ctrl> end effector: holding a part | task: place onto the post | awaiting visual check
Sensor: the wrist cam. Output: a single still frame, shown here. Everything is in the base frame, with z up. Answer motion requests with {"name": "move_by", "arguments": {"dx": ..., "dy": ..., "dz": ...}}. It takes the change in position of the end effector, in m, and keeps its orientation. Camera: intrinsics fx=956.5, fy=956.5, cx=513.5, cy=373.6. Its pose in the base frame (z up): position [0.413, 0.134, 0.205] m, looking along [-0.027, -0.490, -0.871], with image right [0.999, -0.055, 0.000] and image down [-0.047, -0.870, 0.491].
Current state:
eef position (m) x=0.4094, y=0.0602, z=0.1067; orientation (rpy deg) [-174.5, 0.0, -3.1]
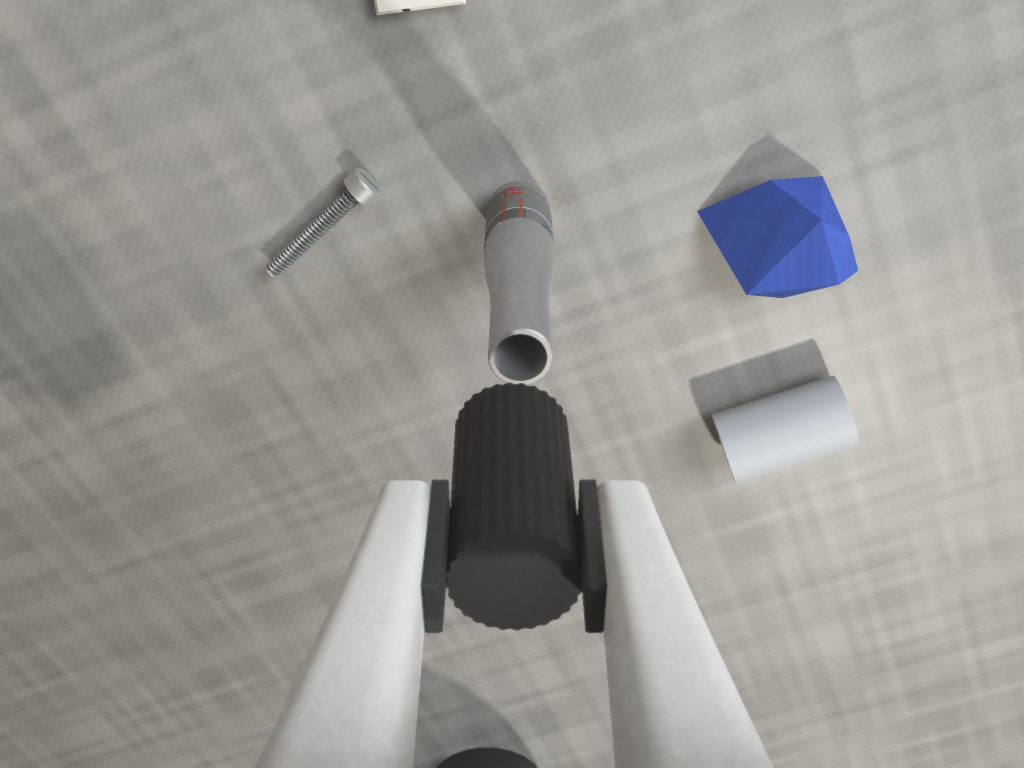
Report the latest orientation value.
[-174.5, 0.0, -3.1]
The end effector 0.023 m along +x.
{"name": "move_by", "arguments": {"dx": 0.0230, "dy": 0.0000, "dz": 0.0000}}
